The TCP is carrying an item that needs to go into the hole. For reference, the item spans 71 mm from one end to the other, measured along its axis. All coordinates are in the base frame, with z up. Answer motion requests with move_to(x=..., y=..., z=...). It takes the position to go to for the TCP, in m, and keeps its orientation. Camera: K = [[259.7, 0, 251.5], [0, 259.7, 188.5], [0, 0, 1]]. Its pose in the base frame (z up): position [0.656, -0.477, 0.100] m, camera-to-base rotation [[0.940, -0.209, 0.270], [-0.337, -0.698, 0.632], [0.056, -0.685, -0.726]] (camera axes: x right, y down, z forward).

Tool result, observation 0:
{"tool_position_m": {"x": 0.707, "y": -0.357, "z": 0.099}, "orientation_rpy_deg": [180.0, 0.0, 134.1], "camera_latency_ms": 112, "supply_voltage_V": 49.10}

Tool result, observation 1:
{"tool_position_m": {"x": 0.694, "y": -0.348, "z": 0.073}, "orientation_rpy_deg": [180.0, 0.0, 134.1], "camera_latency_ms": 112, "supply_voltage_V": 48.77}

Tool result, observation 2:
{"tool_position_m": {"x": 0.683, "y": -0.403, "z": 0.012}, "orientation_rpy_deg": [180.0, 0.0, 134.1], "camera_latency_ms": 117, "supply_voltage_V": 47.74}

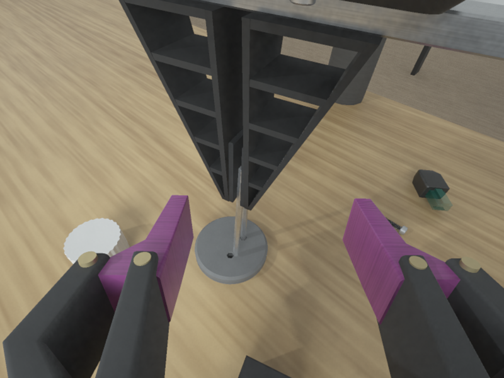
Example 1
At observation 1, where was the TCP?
{"x": 0.694, "y": -0.348, "z": 0.073}
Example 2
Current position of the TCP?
{"x": 0.683, "y": -0.403, "z": 0.012}
